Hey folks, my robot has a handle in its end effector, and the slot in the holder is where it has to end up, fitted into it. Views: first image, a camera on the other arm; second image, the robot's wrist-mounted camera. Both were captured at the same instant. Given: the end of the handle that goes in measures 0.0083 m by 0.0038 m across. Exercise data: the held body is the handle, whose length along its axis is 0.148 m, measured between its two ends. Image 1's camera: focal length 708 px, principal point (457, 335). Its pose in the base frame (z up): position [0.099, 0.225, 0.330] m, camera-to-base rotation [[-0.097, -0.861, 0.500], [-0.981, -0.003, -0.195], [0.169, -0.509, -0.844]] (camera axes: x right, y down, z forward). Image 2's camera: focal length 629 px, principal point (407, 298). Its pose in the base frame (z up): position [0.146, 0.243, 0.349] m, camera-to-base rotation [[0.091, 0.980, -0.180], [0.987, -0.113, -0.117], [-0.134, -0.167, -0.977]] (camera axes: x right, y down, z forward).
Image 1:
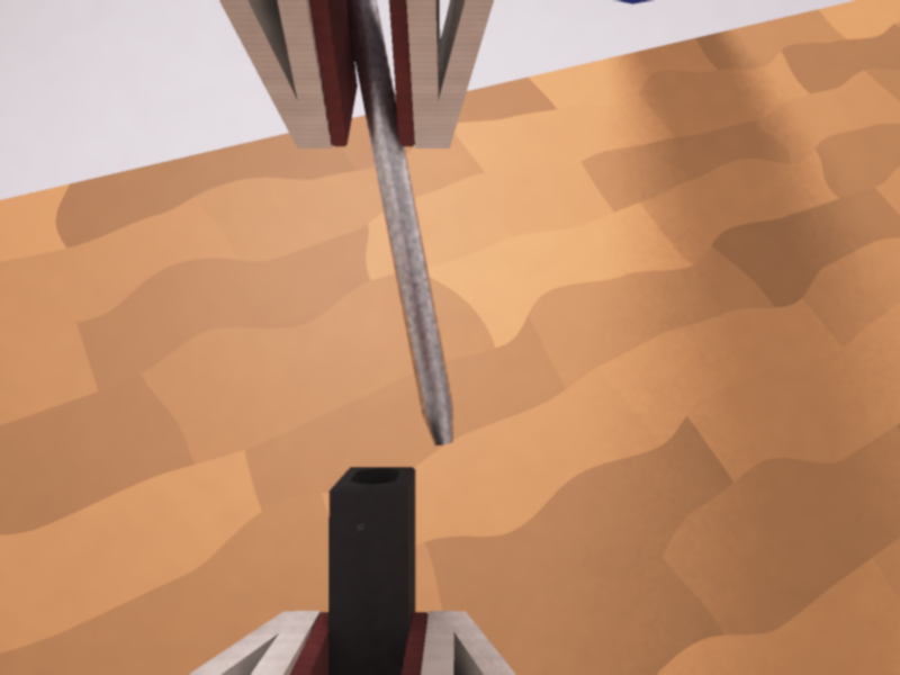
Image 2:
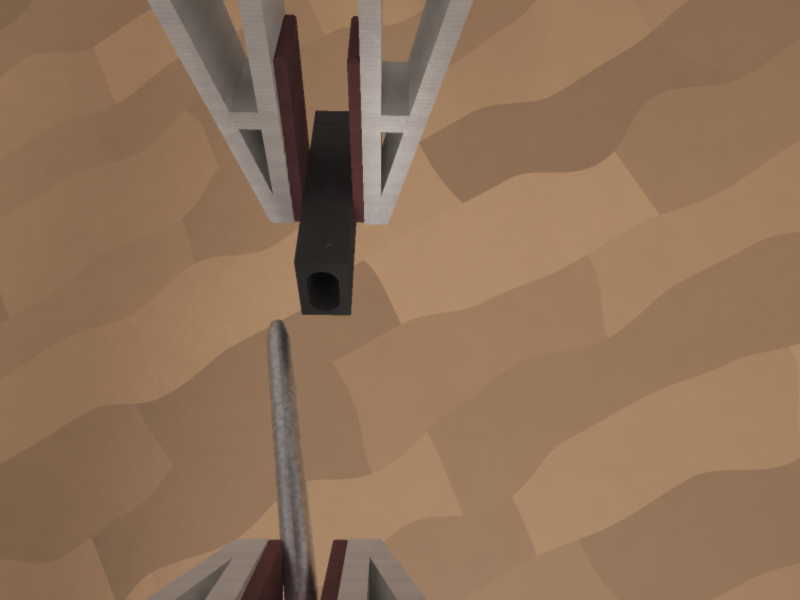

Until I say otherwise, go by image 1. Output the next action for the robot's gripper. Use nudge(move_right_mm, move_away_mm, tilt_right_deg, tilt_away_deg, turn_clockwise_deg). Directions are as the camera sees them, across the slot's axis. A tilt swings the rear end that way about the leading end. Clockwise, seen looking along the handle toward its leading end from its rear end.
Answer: nudge(-7.9, -5.5, 11, -1, 0)
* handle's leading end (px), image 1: (444, 441)
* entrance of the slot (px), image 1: (375, 475)
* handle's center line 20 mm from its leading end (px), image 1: (413, 278)
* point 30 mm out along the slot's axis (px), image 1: (376, 208)
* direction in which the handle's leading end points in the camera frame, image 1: [0.19, 0.98, -0.01]
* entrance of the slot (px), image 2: (323, 291)
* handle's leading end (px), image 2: (278, 329)
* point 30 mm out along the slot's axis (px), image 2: (306, 470)
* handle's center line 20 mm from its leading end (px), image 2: (288, 439)
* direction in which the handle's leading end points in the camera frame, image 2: [-0.20, -0.75, 0.63]
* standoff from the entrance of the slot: 3.0 mm
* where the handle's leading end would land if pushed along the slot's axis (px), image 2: (280, 314)
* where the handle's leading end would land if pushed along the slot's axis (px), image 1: (444, 466)
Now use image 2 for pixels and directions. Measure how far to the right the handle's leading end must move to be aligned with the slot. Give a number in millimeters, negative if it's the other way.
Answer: +6.4
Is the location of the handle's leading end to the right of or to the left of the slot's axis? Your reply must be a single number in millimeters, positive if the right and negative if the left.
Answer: -6.4
